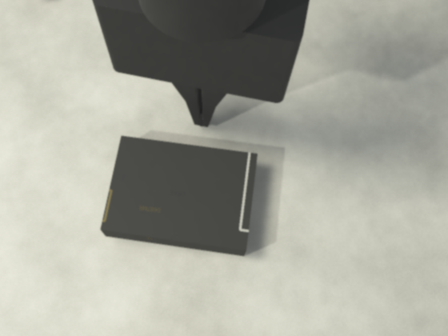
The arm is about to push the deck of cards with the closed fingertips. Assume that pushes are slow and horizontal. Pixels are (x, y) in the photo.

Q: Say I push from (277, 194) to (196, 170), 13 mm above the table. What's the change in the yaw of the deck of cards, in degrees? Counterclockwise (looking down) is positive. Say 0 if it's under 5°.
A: 17
